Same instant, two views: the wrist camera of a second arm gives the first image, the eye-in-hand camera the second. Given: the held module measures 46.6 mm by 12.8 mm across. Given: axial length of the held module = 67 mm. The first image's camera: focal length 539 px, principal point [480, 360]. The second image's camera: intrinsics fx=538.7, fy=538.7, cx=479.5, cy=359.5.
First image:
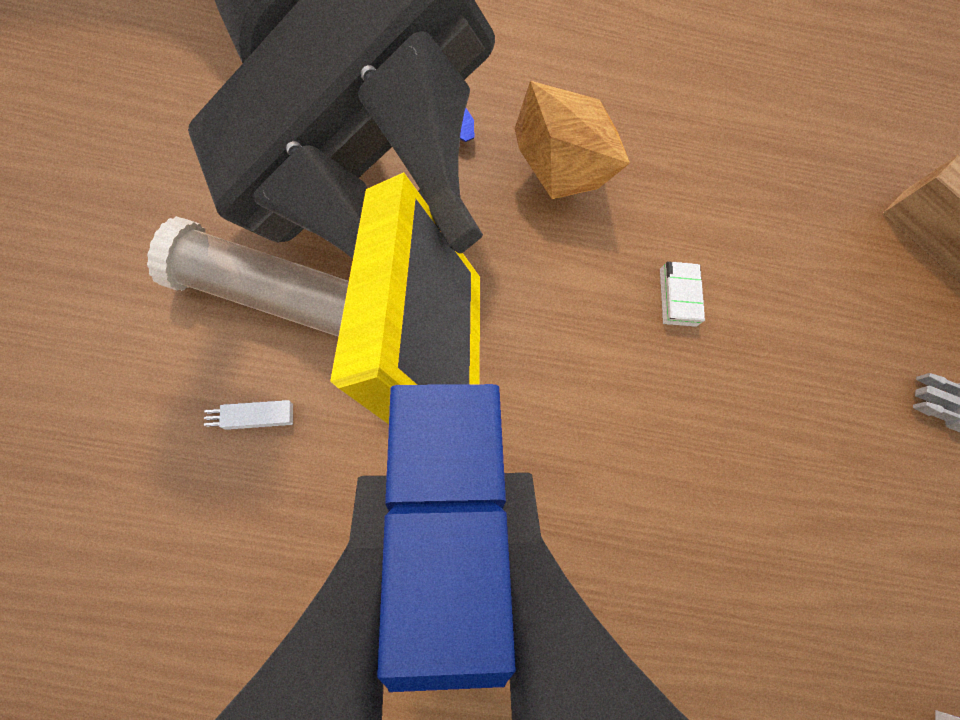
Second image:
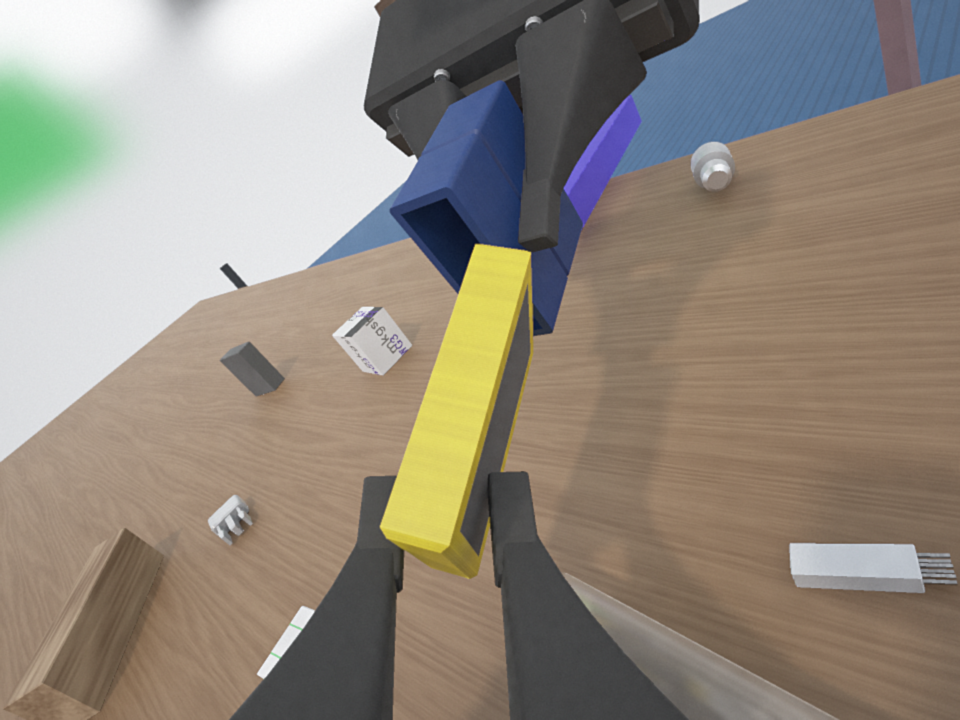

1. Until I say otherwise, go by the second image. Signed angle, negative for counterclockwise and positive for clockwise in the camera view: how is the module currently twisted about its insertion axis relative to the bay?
30°
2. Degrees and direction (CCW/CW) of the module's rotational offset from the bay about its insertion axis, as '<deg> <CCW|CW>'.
30 CW
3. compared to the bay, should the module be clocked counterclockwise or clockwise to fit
counterclockwise
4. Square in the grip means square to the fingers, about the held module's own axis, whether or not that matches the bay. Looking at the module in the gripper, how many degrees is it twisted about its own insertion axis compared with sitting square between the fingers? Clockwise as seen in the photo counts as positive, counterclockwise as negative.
-9°
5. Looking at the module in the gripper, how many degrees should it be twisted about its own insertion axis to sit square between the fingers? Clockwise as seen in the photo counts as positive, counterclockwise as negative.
9°
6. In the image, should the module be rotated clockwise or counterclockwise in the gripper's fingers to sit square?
clockwise
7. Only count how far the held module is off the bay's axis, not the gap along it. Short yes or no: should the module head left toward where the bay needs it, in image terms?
Yes
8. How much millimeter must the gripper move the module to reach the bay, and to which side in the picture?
10.6 mm to the left
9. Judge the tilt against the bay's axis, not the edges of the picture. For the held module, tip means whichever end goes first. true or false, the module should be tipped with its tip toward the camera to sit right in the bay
false
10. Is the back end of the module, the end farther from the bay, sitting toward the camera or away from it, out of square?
Away from it
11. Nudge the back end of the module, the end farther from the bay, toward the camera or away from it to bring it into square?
Toward the camera
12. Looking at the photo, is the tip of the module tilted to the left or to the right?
To the left.
